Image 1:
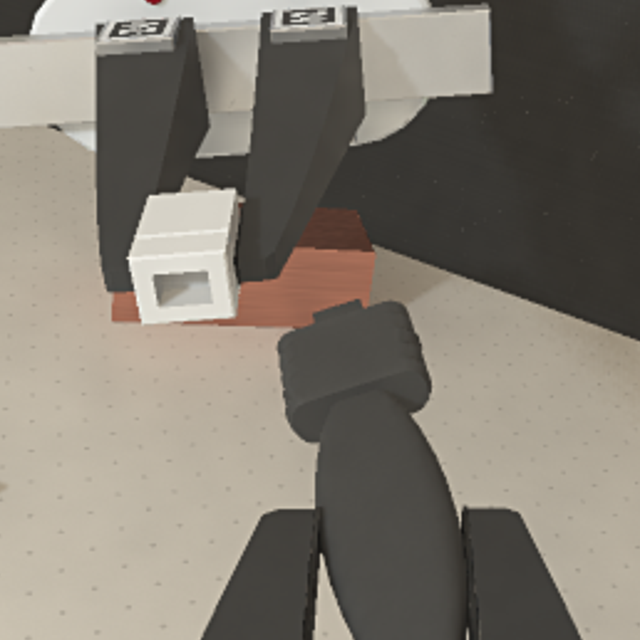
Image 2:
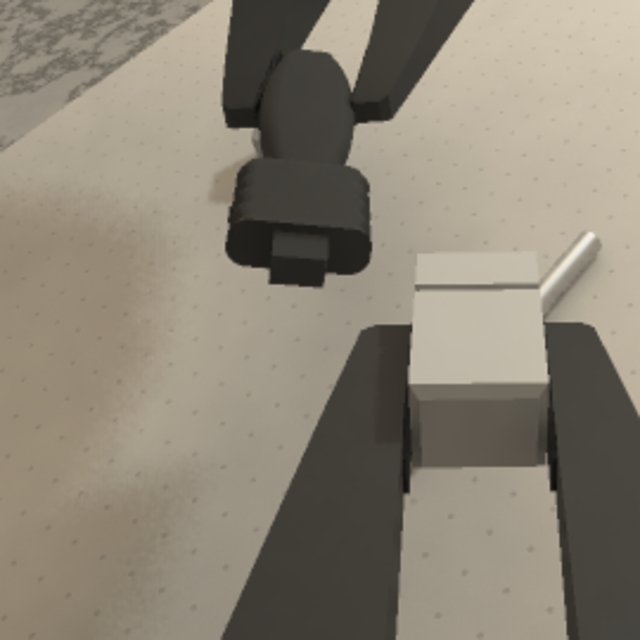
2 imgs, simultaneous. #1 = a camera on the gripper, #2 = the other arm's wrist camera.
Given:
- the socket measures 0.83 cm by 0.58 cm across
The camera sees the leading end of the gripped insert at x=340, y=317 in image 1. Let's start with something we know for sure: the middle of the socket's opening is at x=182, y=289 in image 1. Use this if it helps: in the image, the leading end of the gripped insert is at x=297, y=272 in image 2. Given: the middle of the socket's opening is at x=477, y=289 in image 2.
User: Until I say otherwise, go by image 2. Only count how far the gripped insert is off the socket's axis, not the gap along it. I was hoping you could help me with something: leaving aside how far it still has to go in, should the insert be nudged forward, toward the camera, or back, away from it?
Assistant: forward

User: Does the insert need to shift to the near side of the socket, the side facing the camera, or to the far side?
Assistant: near

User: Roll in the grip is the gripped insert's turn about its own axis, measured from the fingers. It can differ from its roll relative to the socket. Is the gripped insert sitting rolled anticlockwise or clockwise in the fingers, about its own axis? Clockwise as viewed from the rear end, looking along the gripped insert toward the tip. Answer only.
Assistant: Anticlockwise

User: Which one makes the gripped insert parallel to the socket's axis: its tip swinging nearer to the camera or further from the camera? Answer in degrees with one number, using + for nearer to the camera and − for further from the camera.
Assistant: -2.0

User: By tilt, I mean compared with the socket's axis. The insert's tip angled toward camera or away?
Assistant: toward

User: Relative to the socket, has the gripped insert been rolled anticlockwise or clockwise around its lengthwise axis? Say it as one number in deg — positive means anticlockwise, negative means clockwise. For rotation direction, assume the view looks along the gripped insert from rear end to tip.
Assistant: 11.3

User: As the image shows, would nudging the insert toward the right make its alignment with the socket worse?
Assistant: No

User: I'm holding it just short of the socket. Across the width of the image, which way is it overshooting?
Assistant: To the left.

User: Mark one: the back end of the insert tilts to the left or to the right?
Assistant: left

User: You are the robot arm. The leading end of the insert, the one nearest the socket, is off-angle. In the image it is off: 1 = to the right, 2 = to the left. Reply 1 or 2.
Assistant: 1

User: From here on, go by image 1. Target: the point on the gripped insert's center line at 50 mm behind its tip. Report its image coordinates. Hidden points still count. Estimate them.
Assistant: x=394, y=550

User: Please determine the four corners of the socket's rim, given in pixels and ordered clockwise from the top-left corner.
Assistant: x=151, y=275, x=207, y=270, x=213, y=303, x=158, y=307

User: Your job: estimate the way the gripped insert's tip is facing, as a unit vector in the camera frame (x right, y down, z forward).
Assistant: [-0.20, -0.49, 0.85]

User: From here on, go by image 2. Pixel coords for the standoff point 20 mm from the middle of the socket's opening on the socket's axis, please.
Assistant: x=476, y=200

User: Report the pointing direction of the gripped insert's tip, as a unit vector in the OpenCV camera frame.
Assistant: [0.12, 0.45, -0.89]

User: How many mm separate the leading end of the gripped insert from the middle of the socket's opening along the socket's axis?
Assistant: 7.7 mm

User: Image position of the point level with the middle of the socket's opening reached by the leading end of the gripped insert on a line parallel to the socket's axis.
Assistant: x=289, y=309

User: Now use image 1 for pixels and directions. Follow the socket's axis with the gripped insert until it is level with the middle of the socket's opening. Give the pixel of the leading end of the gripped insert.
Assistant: x=340, y=292
